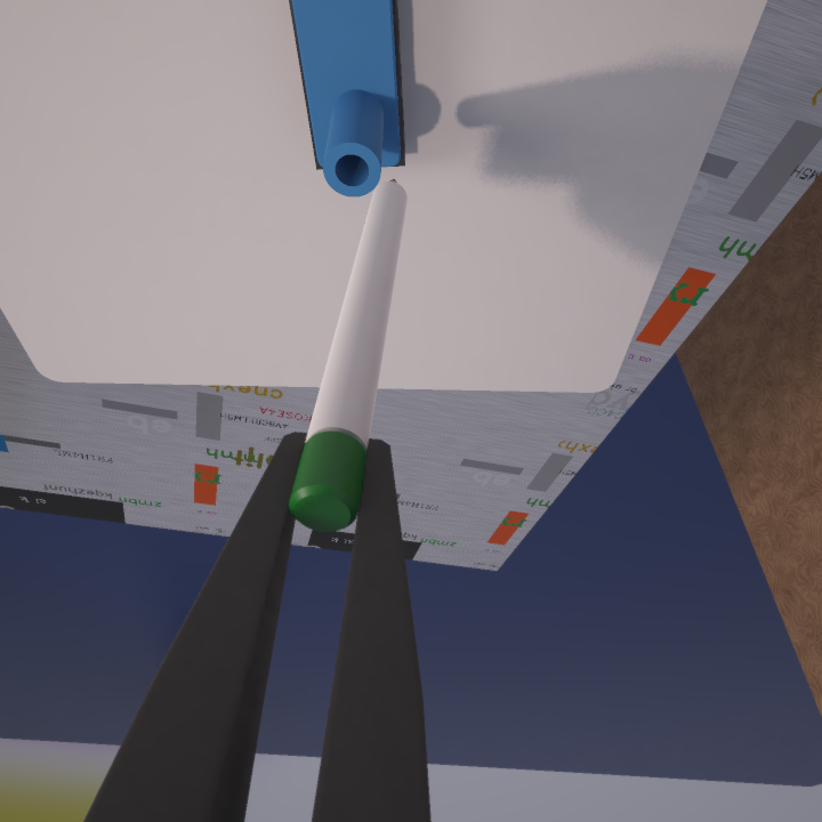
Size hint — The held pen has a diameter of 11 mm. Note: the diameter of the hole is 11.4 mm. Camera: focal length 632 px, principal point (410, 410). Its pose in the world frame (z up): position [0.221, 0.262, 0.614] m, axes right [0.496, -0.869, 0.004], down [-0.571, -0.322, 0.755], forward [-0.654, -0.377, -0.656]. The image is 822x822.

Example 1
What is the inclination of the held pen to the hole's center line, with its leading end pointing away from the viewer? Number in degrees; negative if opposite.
8.6
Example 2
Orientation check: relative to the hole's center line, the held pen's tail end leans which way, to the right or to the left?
Left
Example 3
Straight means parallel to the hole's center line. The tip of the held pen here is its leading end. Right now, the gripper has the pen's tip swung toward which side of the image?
Right
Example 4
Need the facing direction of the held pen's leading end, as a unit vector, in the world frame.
[-0.11, -0.13, -0.99]
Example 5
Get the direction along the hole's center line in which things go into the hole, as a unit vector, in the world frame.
[0.00, 0.00, -1.00]
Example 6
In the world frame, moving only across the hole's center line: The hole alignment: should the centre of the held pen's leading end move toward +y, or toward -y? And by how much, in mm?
13 mm +y
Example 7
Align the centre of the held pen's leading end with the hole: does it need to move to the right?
No
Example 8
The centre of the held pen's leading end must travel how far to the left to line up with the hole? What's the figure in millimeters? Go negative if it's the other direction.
14
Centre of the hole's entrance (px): (352, 170)
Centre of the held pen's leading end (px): (393, 180)
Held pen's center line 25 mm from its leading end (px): (387, 210)
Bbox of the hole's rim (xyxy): [335, 154, 368, 186]
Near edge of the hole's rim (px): (352, 154)
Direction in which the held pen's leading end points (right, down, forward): [0.06, -0.64, 0.76]
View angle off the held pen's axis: 20.5°
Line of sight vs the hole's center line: 28.6°
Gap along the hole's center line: 4 mm
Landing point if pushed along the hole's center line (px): (394, 173)
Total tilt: 9.7°
